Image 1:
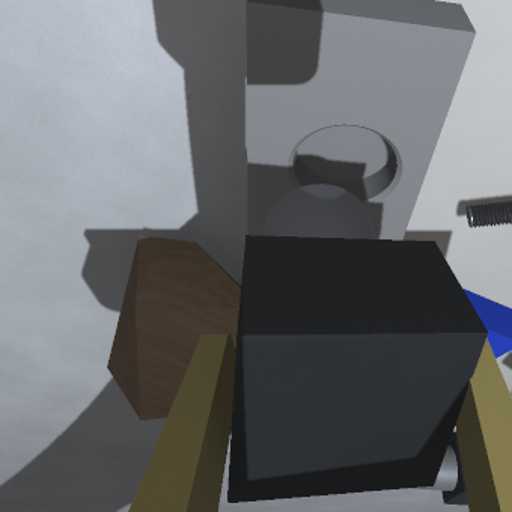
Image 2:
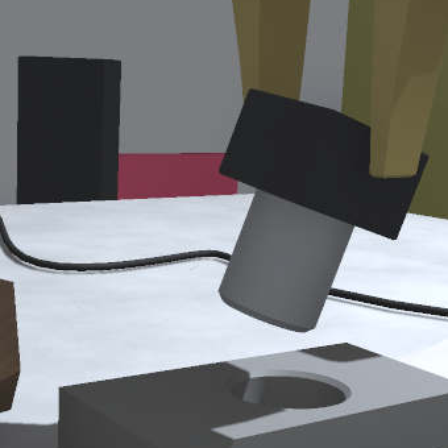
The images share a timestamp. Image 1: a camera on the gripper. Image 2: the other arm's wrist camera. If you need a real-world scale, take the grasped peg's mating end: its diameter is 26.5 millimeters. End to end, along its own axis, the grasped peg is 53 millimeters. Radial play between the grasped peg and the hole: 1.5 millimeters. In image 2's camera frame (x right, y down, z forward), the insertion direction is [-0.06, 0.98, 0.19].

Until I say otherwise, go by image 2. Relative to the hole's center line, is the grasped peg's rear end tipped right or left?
right
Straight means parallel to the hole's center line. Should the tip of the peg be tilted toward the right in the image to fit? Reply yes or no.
yes
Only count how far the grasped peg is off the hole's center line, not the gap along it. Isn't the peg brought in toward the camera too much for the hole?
No
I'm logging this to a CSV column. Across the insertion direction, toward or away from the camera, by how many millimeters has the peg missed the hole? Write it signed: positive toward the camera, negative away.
-3
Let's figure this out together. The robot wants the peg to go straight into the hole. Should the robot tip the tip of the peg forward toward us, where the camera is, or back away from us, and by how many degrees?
Back away from us, 6 degrees.
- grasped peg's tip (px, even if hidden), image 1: [316, 226]
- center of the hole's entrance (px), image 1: [345, 170]
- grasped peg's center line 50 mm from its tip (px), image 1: [348, 408]
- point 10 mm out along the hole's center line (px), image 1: [345, 196]
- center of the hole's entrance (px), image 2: [288, 388]
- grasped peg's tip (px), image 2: [264, 315]
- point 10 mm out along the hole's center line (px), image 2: [290, 350]
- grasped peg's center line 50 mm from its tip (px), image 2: [335, 130]
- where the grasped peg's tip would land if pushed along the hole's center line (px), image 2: [260, 383]
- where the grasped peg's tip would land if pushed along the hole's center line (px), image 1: [319, 178]
